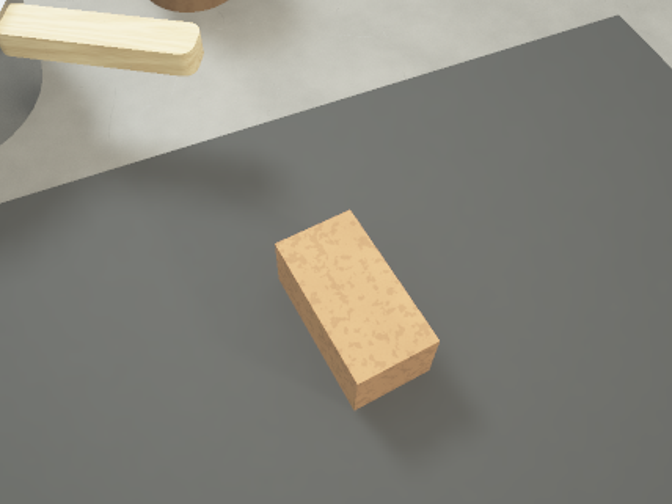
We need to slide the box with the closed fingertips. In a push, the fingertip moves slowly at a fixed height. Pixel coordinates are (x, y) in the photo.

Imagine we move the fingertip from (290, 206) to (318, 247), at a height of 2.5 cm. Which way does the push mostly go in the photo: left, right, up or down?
down

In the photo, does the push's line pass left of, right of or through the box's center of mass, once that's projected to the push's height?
Through it

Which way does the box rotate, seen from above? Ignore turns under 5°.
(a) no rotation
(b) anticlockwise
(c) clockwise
a
